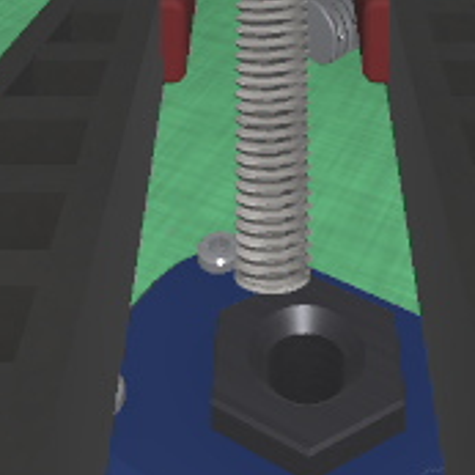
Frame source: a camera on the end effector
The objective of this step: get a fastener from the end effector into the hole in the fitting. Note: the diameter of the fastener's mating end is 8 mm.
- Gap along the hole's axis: 11.6 mm

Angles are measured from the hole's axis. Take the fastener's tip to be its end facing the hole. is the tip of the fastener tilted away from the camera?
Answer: no

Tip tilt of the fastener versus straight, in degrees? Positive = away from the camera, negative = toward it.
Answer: -22°
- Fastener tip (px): (272, 279)
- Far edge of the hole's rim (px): (305, 318)
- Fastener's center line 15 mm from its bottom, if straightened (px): (271, 150)
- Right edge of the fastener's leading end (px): (309, 279)
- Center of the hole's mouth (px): (306, 352)

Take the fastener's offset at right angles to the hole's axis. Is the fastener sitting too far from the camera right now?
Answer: No
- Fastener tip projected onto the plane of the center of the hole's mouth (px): (272, 372)
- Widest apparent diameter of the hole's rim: 83 px
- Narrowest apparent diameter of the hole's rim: 70 px
